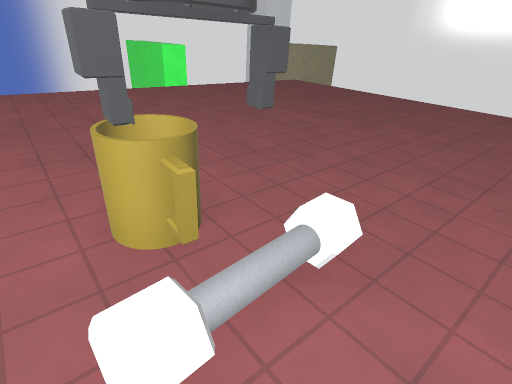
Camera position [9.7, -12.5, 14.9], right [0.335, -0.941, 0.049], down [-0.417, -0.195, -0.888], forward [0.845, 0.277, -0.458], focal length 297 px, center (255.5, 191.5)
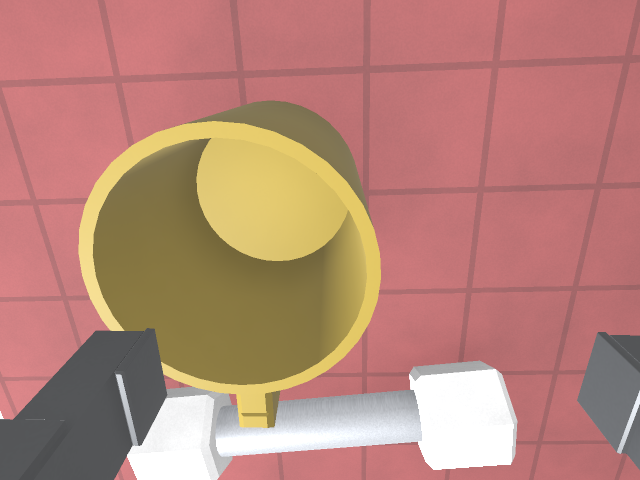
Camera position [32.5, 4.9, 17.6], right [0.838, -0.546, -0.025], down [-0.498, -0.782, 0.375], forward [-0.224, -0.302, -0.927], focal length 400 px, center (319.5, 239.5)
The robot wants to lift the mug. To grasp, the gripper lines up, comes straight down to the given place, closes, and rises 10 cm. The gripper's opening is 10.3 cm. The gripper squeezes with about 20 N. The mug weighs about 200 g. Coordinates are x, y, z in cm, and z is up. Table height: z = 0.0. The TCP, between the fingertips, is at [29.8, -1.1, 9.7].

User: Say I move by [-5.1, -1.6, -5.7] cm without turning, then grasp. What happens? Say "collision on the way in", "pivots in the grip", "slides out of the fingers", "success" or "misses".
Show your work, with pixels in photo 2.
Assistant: Open fingertips: [150, 350] and [396, 353]
Their height above the table: 3.9 cm
Way in: clear.
The fingers overlap it by 3.6 cm from their tips.
Width at the pads: 1.1 cm
Once gripped, the pads press on it head-on.
Weight: about 200 g
Center of mass: [262, 230], 5.3 cm horizontally from the middle of where it's gripped
The pads can hold that.
Answer: success
